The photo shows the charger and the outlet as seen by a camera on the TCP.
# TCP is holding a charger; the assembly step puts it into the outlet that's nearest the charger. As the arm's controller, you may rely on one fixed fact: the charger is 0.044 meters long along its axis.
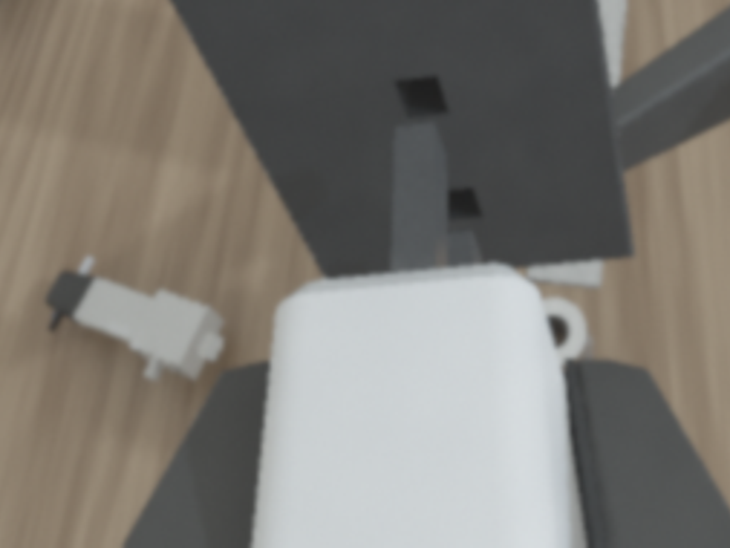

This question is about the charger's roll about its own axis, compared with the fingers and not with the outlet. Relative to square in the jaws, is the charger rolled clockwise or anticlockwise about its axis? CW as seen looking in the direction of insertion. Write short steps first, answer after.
Across its tip, its midline runs from (423, 194) to (459, 190)
Square in the fingers, that would run from (422, 192) to (459, 192)
So it's rolled about 11° anticlockwise
=> anticlockwise
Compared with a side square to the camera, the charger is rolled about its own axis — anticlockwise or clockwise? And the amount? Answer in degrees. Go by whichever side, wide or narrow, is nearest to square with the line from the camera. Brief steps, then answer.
Across its tip, its midline runs from (423, 194) to (459, 190)
Square to the camera, that would run from (422, 192) to (459, 192)
So it's rolled about 10° anticlockwise
=> anticlockwise, 10°
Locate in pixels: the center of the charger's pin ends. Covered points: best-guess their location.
(441, 192)
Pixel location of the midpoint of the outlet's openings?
(441, 154)
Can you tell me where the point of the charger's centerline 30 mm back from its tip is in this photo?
(444, 501)
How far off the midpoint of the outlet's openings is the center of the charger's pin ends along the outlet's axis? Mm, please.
4.8 mm
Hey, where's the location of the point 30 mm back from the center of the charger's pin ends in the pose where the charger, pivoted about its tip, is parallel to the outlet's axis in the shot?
(443, 500)
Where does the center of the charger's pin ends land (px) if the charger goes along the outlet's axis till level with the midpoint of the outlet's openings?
(441, 153)
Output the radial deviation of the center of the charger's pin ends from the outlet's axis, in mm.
0.1 mm
